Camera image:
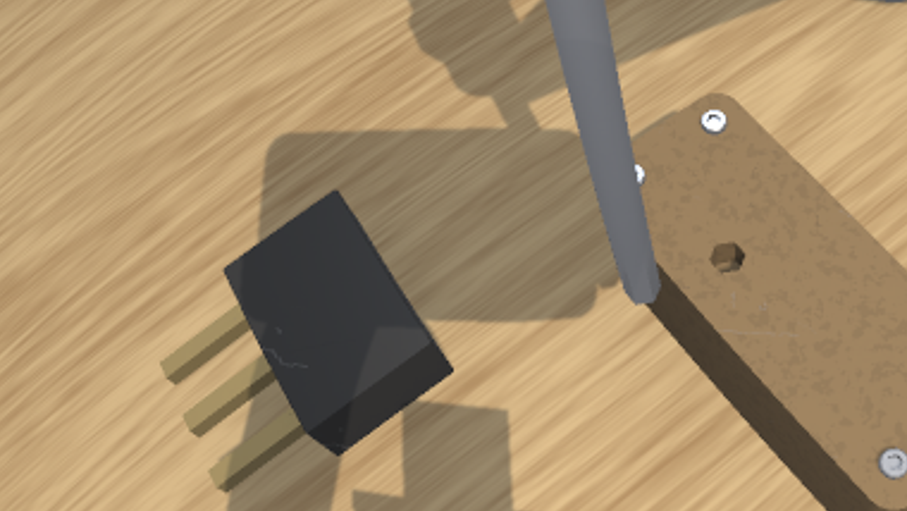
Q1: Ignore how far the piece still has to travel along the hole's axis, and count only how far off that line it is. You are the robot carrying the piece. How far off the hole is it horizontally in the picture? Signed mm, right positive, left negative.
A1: -12.4 mm
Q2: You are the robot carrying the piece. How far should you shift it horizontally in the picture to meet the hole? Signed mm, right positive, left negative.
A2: +12.4 mm
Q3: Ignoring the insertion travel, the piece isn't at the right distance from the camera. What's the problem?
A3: It's too close to the camera.
